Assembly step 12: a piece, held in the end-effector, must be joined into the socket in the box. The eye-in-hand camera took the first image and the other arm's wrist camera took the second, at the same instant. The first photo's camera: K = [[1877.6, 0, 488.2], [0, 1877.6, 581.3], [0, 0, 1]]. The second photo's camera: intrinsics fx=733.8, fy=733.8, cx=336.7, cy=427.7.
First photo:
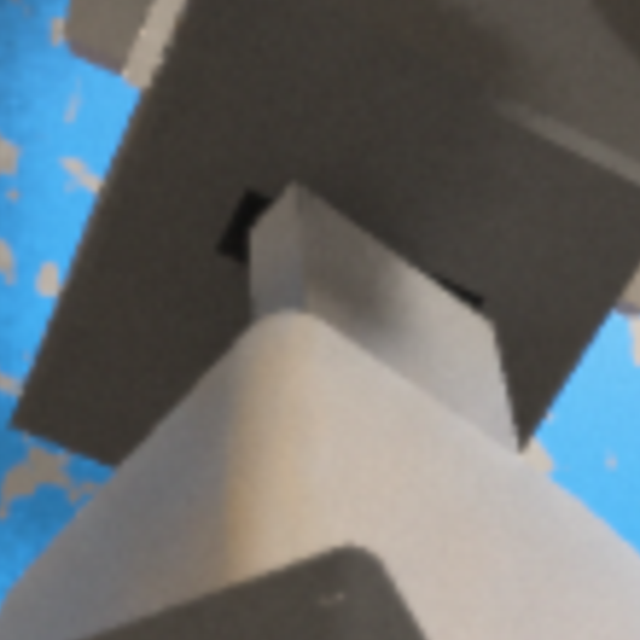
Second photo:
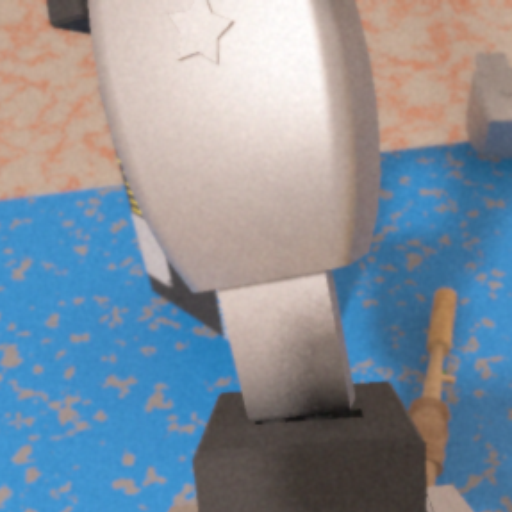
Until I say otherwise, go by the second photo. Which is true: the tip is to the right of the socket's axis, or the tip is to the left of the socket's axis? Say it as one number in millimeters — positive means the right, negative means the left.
0.6

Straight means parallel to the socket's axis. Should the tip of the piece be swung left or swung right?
It should be swung left.

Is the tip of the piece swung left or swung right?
It's swung right.

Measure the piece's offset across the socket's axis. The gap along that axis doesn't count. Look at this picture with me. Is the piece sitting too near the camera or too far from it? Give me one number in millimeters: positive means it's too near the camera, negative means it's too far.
+1.6 mm

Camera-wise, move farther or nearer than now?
Farther

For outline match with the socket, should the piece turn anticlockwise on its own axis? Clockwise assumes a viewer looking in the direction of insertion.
yes

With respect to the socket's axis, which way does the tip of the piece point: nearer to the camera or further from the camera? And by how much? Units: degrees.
0°
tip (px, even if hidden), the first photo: (313, 335)
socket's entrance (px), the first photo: (313, 346)
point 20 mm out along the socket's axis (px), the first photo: (288, 515)
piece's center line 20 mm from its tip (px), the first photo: (329, 519)
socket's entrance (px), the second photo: (308, 407)
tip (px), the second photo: (311, 400)
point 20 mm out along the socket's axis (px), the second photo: (299, 287)
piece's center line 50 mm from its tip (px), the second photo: (244, 77)
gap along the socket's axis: 1.4 mm
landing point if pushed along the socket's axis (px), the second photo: (312, 409)
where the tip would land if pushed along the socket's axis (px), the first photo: (315, 324)

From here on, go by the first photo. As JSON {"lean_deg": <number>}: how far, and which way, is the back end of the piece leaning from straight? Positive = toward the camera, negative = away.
{"lean_deg": -2}

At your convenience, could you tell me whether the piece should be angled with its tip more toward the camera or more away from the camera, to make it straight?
Away

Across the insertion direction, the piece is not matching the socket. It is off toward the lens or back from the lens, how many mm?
Toward the lens, 1.7 mm.
